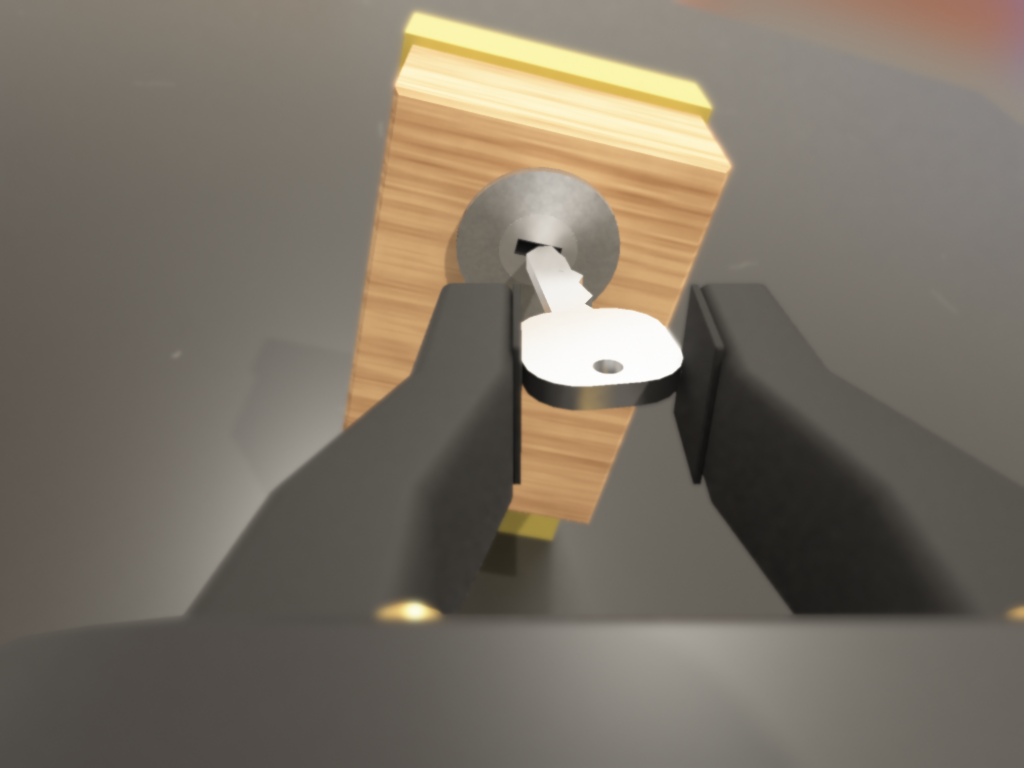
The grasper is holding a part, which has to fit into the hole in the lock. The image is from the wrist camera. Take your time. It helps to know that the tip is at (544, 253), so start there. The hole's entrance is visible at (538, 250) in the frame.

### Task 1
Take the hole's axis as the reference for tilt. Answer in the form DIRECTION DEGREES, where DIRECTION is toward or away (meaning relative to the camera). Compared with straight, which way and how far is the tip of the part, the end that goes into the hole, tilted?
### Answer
away 3
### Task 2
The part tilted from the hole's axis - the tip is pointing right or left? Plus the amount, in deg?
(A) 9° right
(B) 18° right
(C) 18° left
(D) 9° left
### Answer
D
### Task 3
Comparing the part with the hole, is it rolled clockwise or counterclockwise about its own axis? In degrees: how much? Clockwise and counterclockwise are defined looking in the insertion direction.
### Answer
13° counterclockwise
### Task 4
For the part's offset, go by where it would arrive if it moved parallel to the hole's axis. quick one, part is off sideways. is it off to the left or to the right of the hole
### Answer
to the right
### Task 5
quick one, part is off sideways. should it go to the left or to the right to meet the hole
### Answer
to the left
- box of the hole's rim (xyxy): [513, 238, 562, 263]
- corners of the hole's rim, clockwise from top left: (517, 238), (562, 248), (558, 263), (513, 253)
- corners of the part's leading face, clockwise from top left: (538, 246), (551, 245), (551, 259), (538, 260)
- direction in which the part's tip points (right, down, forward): [-0.15, -0.50, 0.85]
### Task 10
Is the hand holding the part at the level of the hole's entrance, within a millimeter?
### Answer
yes
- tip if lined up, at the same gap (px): (538, 251)
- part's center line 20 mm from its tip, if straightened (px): (549, 311)
